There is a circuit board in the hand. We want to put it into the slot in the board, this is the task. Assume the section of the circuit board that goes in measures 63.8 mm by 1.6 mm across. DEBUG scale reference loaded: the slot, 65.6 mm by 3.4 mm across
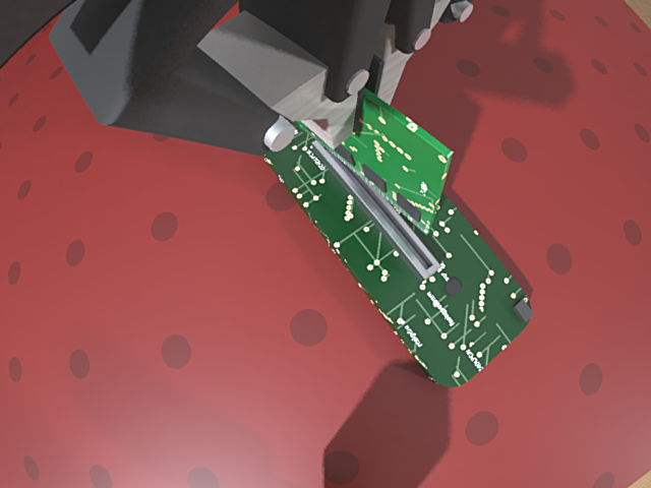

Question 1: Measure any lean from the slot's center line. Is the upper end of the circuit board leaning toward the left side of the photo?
Yes
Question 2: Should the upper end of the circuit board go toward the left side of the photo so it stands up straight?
No
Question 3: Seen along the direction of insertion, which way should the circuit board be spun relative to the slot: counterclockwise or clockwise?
It should be spun clockwise.
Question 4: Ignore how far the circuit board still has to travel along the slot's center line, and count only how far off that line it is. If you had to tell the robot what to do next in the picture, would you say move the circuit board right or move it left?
I'd say move it right.
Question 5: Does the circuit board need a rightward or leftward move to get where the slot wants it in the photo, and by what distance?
Rightward, 5.5 mm
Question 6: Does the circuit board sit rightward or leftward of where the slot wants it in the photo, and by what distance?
Leftward, 5.5 mm
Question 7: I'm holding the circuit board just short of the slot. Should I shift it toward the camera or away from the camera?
I should shift it toward the camera.
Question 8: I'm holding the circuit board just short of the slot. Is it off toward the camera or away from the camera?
It's off away from the camera.
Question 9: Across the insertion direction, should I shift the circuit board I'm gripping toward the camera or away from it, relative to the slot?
I should shift it toward the camera.
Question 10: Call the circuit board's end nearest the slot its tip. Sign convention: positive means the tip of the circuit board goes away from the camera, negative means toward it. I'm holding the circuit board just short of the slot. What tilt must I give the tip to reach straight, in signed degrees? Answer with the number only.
-7
